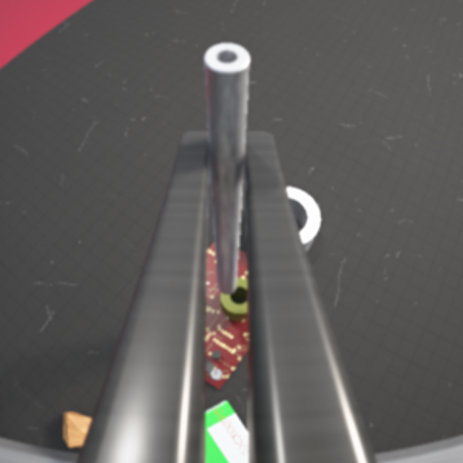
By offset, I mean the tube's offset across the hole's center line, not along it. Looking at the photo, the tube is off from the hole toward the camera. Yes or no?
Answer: Yes

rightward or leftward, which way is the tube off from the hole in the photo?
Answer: leftward

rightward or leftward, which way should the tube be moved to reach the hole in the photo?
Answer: rightward
